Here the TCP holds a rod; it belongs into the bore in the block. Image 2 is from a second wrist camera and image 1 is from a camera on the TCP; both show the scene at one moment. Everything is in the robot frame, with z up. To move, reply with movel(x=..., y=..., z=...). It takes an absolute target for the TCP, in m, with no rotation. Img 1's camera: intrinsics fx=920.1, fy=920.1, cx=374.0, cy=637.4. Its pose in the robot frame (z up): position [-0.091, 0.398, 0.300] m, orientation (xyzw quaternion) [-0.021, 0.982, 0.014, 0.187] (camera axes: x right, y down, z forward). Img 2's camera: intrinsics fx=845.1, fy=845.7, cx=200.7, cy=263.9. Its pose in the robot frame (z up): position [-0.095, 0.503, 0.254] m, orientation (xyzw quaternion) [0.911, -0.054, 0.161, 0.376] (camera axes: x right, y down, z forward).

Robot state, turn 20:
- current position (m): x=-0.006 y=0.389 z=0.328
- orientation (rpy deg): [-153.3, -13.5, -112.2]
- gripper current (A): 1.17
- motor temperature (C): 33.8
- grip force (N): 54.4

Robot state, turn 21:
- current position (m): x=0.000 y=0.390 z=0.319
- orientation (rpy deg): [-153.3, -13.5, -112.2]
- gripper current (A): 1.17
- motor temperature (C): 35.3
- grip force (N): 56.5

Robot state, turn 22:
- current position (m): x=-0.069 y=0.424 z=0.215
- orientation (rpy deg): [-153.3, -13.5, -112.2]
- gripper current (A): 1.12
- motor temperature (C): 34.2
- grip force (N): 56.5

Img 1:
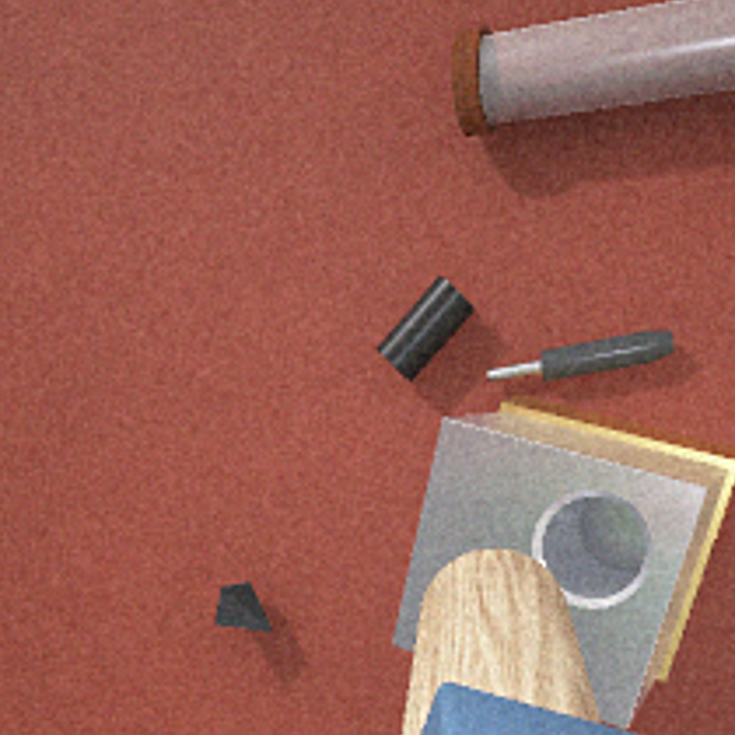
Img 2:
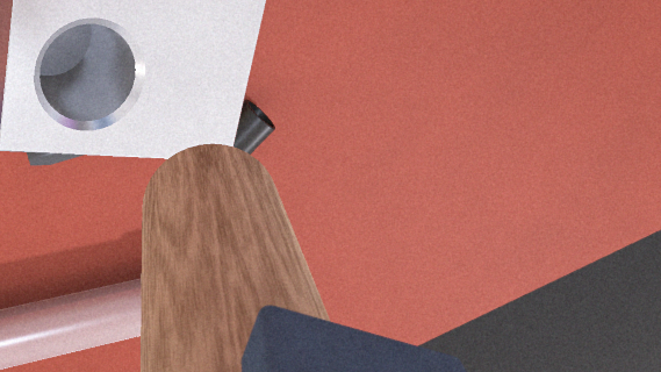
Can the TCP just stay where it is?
movel(x=-0.069, y=0.424, z=0.215)

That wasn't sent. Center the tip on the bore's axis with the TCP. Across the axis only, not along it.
movel(x=-0.068, y=0.425, z=0.215)
